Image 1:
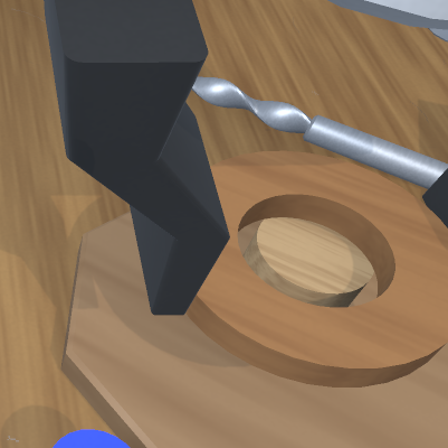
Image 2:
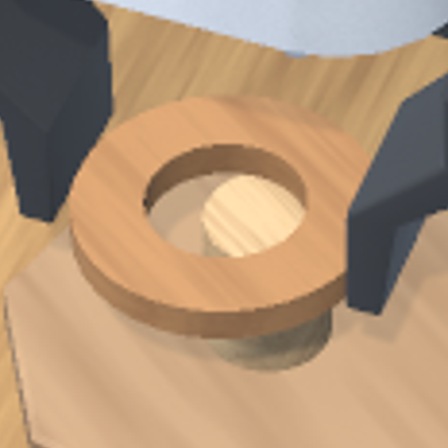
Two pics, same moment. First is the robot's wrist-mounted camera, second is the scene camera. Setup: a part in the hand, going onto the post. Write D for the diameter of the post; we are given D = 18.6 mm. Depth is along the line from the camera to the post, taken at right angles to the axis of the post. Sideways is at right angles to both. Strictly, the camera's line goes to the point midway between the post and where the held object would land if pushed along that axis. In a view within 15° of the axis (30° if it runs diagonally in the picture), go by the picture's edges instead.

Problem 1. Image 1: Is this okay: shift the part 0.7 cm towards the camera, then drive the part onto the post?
Not yet. That move goes the wrong way. Shift the part 0.7 cm away from the camera. Then slide it straight on.
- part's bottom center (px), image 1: (300, 270)
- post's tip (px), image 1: (315, 248)
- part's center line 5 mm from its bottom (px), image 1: (313, 249)
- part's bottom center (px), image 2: (226, 229)
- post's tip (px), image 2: (269, 217)
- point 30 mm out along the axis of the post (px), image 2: (273, 56)
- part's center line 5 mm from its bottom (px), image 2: (225, 202)
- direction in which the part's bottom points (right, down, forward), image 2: [0.01, 0.79, 0.62]
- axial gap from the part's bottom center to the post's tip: 0.1 cm
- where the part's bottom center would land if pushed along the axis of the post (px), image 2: (226, 233)
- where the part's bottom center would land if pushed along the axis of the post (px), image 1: (298, 273)
